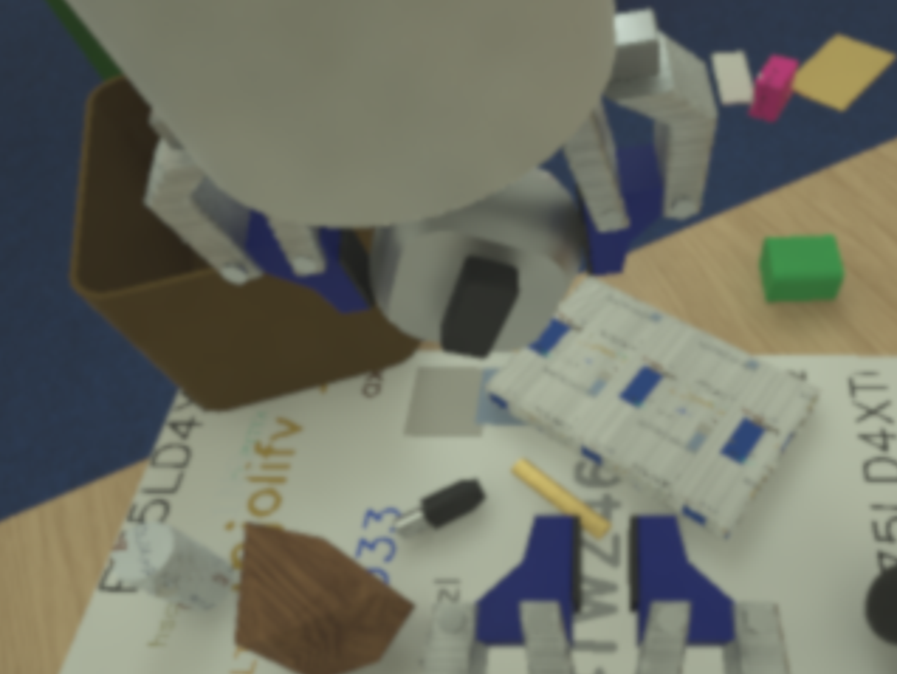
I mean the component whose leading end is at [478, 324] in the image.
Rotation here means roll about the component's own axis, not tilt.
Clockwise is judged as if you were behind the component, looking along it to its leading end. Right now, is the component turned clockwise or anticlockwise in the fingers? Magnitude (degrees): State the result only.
31° anticlockwise

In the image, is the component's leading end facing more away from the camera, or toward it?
toward

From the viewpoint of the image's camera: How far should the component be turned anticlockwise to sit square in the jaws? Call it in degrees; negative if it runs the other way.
31

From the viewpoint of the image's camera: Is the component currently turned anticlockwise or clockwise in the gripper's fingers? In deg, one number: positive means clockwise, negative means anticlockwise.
31
